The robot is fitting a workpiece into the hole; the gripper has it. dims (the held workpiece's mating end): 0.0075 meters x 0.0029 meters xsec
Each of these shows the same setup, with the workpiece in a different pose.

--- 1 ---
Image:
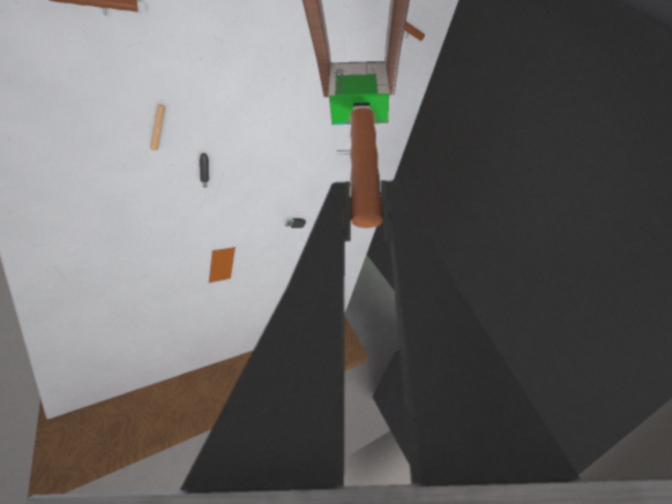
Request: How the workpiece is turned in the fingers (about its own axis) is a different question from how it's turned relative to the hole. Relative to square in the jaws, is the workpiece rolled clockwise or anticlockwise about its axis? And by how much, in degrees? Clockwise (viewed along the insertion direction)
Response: 0°

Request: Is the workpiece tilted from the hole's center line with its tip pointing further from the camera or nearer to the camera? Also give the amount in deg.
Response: 0°
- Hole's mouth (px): (361, 105)
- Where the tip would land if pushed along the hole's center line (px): (361, 105)
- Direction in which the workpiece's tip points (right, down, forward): [-0.02, -0.72, 0.69]

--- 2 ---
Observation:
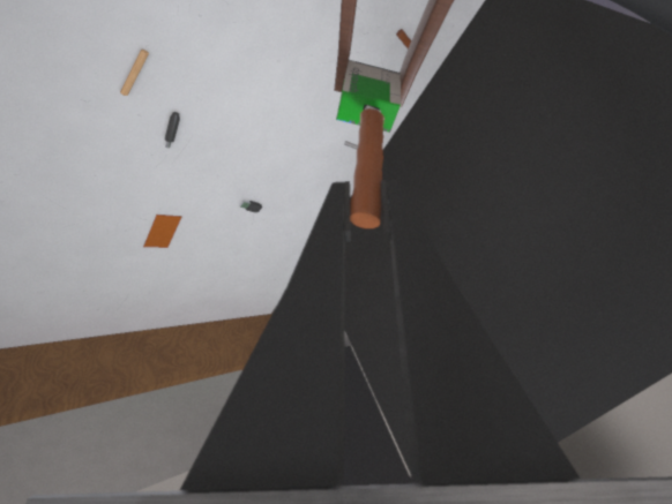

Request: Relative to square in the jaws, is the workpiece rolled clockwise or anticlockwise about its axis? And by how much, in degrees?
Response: 25° clockwise

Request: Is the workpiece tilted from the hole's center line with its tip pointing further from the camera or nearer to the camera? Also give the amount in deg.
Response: 0°
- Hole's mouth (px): (371, 109)
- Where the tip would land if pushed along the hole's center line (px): (373, 106)
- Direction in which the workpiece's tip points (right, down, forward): [0.07, -0.71, 0.70]

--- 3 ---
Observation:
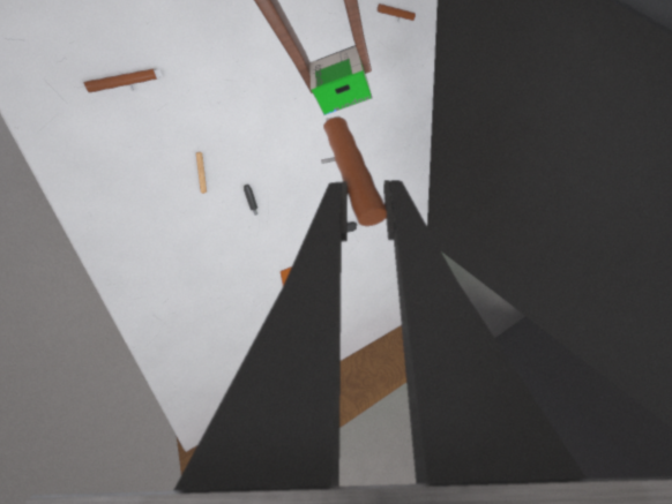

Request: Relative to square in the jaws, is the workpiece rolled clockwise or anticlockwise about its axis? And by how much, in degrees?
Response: 1° anticlockwise

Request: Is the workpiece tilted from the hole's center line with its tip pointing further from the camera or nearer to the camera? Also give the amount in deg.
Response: 3° further
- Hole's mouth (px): (342, 89)
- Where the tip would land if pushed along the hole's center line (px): (330, 94)
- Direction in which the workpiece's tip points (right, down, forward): [-0.26, -0.63, 0.73]
